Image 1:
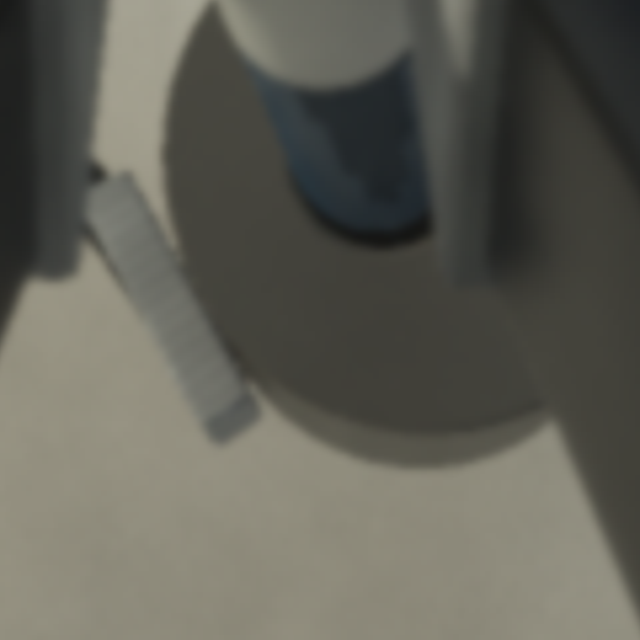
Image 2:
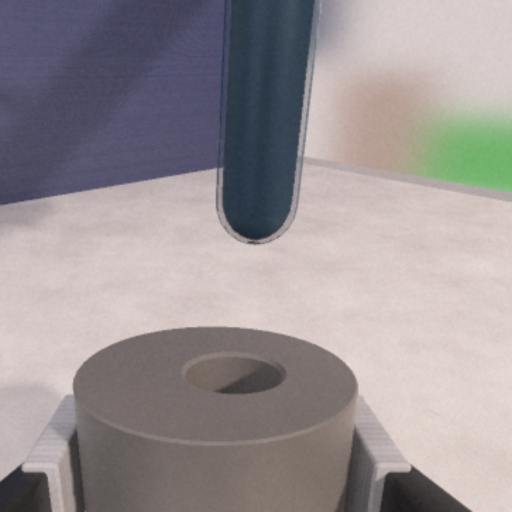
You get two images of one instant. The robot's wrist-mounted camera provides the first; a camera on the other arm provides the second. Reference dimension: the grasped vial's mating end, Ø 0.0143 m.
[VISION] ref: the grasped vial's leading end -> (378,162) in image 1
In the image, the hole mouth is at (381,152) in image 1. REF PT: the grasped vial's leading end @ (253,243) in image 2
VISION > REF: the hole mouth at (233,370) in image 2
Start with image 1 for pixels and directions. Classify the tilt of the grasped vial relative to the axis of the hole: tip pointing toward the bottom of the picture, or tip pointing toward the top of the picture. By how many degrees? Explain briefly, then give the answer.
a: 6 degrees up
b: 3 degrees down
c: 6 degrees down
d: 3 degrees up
Tip at (378,162)
30 mm back along its center line: (345,51)
If it were straight, that would be at (376,73)
The difference has a component of 23.1 px toward the top of the picture
At about 13.67 px/mm, that's 23.1 / 13.67 = 1.7 mm
Its back end leans asin(1.7 / 30) = 3° that way, so its tip points toward the bottom of the picture
=> b

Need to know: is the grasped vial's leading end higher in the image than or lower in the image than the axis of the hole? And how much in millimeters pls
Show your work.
Tip at (378,162), hole at (381,152)
Gap along the axis ≈ 22.8 mm
Pushed straight in, it lands at (379,213)
Its miss has a component of 61.0 px toward the bottom of the picture
Scale that way ≈ 10.58 px/mm
Offset = 61.0 / 10.58 = 5.8 mm
=> lower, 5.8 mm

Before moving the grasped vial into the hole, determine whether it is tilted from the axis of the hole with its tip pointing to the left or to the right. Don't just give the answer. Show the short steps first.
Tip at (378,162)
30 mm back along its center line: (345,51)
If it were straight, that would be at (376,73)
The difference has a component of 30.8 px to the left
At about 13.42 px/mm, that's 30.8 / 13.42 = 2.3 mm
Its back end leans asin(2.3 / 30) = 4° that way, so its tip points to the right
=> right

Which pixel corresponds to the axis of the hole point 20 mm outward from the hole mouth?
(380,103)

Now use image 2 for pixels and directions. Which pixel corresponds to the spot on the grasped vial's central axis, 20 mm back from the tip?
(263,120)

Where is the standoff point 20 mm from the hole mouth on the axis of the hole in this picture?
(235,263)

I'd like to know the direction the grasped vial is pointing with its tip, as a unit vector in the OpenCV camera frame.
[-0.04, 0.91, 0.42]

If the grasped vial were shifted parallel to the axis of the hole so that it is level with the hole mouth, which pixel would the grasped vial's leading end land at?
(249,361)
